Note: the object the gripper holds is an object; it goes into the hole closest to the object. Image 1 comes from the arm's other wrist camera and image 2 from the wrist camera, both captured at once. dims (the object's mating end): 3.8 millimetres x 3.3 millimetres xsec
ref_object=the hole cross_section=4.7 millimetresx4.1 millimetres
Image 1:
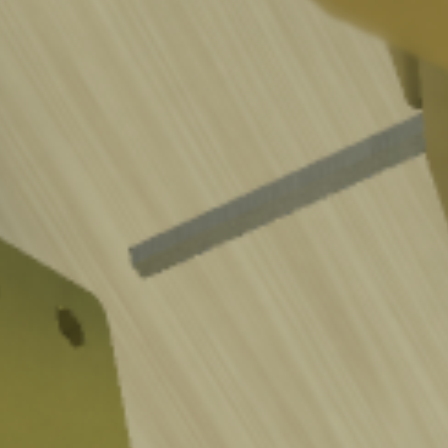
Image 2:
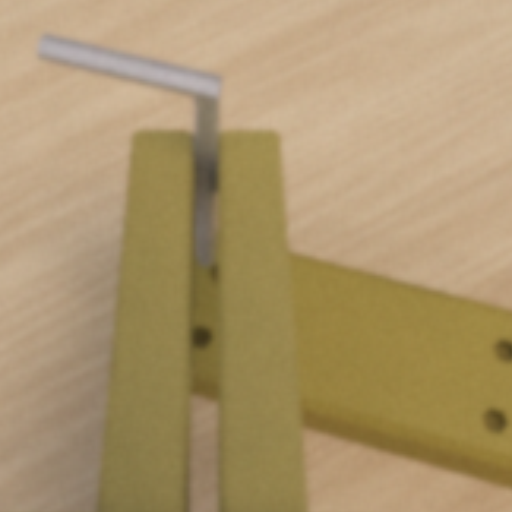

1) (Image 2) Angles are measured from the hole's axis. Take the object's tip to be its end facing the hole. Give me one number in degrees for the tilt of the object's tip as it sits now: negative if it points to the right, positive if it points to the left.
+2°
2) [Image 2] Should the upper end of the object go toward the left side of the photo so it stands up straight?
Yes
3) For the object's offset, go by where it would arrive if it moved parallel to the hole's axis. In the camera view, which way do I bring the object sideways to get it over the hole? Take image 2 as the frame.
To the right
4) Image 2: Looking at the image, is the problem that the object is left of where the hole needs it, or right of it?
It's left of it.
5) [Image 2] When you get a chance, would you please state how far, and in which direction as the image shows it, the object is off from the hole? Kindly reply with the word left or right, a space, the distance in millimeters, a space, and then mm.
left 3 mm
